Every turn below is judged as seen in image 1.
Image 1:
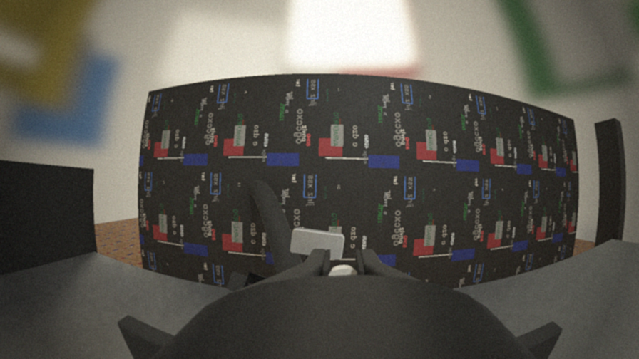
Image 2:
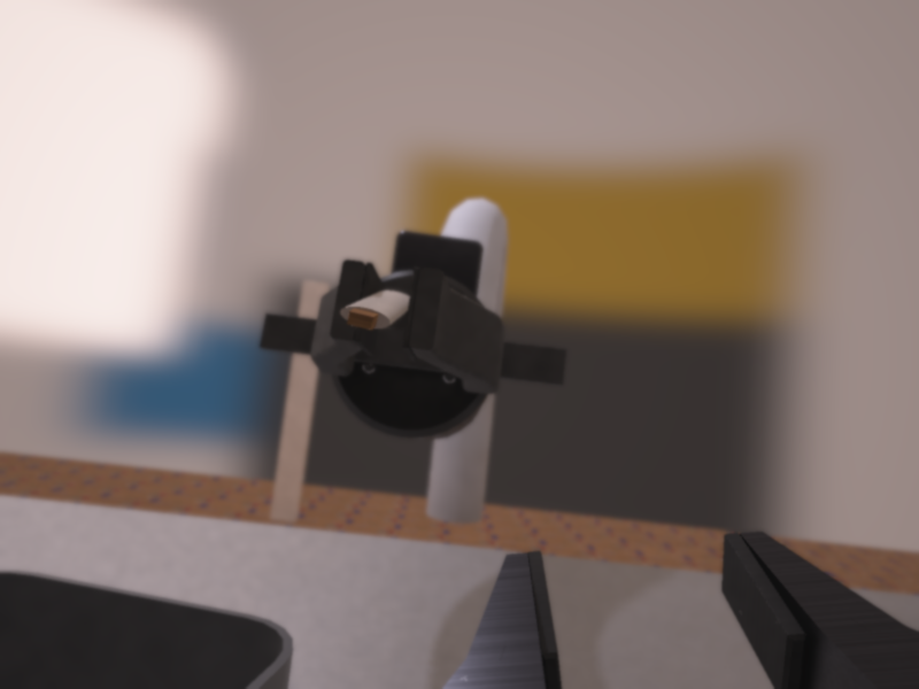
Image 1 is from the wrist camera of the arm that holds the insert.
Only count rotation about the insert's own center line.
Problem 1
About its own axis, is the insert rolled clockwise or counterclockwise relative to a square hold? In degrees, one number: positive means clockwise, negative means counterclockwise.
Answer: -7
